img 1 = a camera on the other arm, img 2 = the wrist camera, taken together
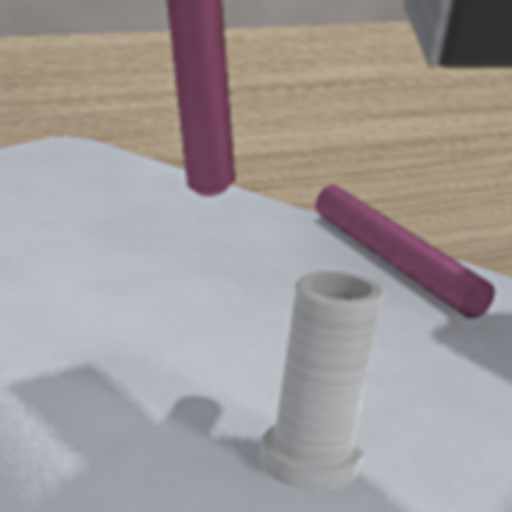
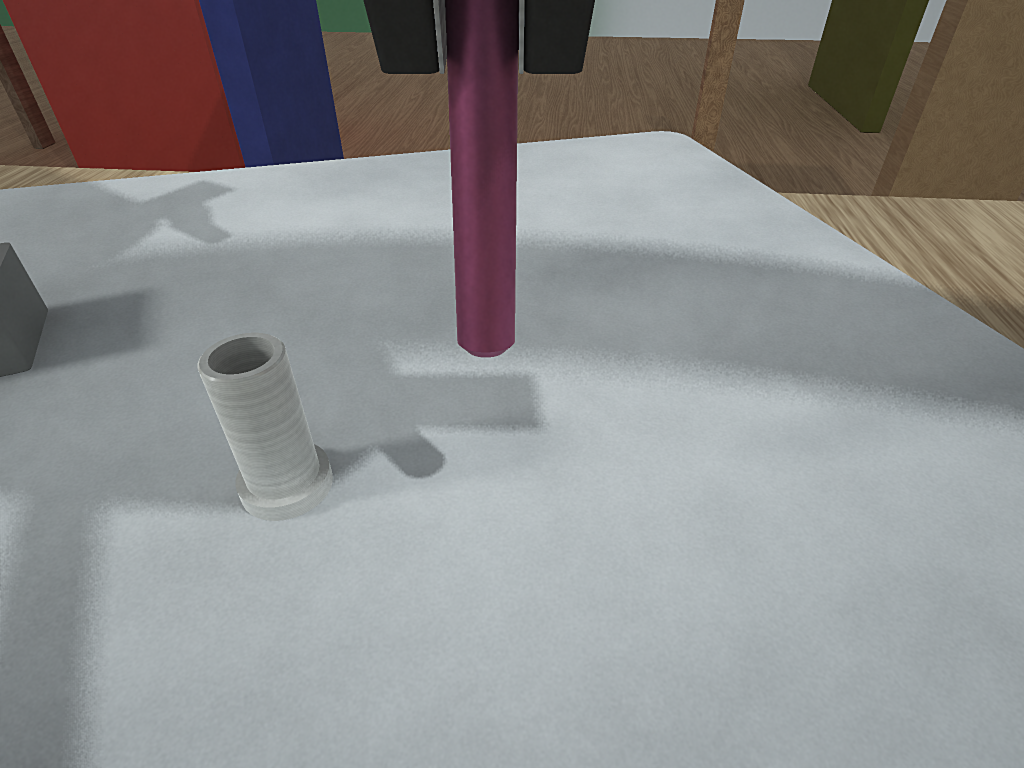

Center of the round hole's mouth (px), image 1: x=339, y=286
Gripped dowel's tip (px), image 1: x=211, y=189
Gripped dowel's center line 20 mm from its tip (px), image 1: x=201, y=80
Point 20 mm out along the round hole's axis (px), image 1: x=361, y=161
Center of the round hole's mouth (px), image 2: x=241, y=354
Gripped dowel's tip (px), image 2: x=486, y=349
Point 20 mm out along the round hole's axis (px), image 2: x=204, y=251
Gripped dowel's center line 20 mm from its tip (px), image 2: x=484, y=231
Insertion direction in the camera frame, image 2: [0.00, 0.77, 0.63]
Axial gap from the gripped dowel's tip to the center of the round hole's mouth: 3 mm
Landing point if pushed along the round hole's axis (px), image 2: x=486, y=363
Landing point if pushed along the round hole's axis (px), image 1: x=210, y=205

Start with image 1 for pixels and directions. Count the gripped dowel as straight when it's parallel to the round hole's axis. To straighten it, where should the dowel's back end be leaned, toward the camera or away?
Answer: It should be leaned away from the camera.

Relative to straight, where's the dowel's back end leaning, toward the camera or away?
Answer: It's leaning toward the camera.

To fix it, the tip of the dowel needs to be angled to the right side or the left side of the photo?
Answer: It needs to be angled to the left side.

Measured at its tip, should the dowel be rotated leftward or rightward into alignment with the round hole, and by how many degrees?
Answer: Leftward, 10°

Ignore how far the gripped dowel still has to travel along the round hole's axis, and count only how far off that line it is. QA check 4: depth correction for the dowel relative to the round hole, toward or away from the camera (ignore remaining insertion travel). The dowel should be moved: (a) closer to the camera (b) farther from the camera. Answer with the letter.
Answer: a

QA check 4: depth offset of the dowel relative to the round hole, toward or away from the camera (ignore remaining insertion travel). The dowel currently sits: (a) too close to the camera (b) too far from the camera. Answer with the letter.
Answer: b
